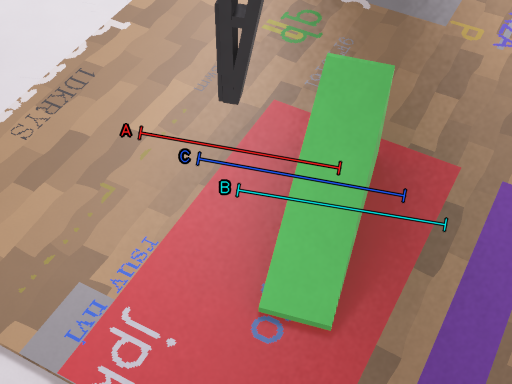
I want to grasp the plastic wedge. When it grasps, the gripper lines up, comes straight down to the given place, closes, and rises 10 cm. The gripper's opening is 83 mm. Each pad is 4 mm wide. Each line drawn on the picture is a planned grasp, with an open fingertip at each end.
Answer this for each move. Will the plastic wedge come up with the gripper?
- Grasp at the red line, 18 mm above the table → No
